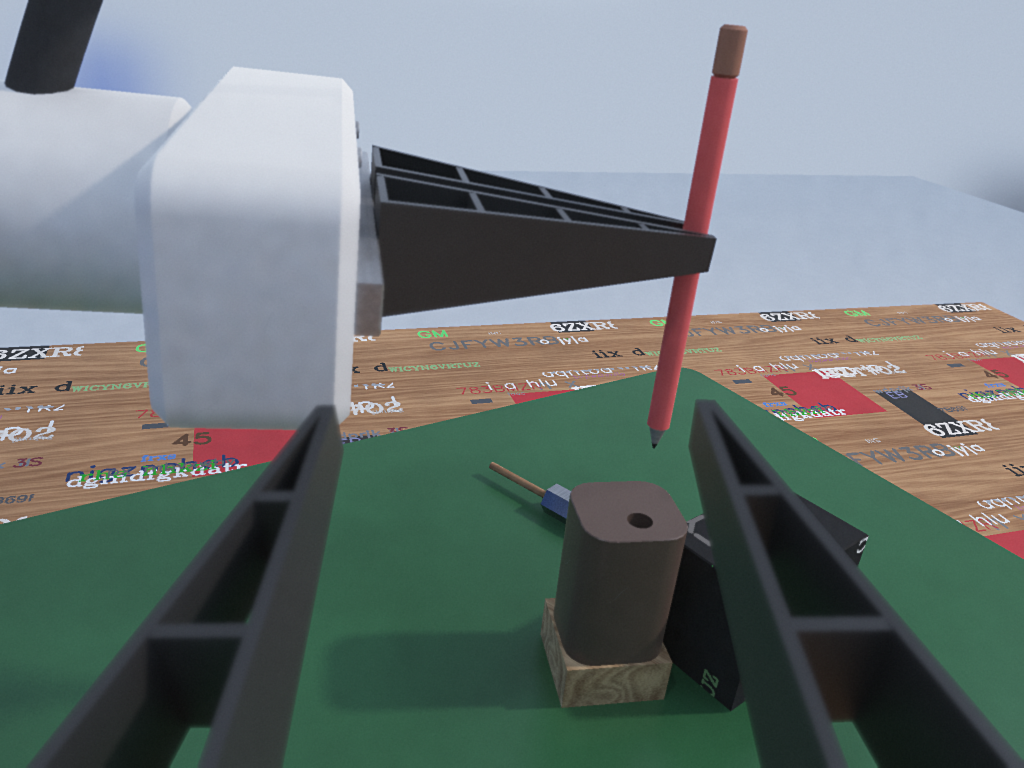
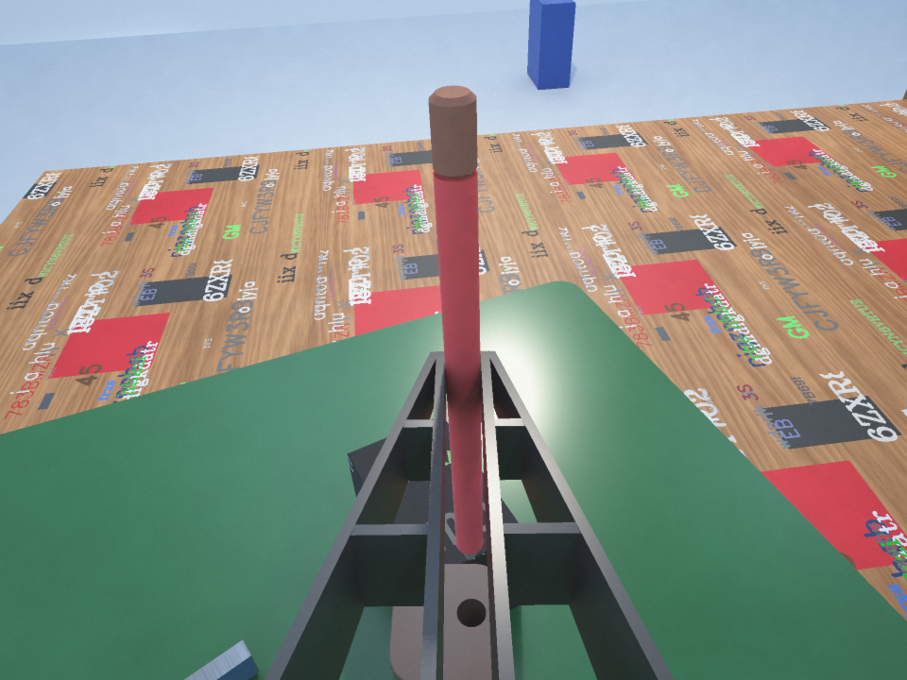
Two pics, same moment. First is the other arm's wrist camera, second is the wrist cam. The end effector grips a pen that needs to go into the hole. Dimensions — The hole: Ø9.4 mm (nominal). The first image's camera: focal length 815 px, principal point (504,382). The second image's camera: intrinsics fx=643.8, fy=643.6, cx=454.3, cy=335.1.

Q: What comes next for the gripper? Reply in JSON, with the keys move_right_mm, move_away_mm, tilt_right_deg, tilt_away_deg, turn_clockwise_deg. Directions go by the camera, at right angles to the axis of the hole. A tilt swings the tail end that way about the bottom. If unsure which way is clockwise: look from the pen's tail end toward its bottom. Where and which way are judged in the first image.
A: {"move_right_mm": 0.0, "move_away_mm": 0.1, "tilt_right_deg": 0, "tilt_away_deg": 0, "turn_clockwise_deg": 0}
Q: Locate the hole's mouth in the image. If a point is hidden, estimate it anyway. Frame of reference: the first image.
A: (639,520)
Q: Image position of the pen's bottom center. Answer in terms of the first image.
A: (653,448)
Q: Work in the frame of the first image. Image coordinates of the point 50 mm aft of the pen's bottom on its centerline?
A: (679,313)
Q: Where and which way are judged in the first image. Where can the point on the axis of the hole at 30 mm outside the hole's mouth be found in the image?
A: (653,449)
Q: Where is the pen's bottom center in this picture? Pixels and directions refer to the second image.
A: (470,560)
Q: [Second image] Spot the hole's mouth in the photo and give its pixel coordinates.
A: (471,612)
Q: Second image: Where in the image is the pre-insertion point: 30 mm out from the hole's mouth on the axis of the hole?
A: (469,561)
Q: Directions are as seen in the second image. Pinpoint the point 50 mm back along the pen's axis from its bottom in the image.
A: (465,446)
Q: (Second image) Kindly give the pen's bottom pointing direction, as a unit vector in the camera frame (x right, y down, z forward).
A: [0.04, 0.77, 0.64]
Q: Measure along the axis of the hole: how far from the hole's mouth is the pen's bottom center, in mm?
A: 31 mm
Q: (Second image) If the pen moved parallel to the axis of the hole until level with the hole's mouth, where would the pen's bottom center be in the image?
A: (471,612)
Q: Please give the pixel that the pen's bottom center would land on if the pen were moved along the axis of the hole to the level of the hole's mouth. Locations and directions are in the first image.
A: (639,520)
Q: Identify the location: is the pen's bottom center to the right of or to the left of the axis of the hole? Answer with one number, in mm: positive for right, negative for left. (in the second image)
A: 0
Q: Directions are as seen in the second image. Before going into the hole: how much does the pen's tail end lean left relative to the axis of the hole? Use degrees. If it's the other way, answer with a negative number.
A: 0
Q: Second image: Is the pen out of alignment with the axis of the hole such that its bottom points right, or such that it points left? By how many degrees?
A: 0 deg
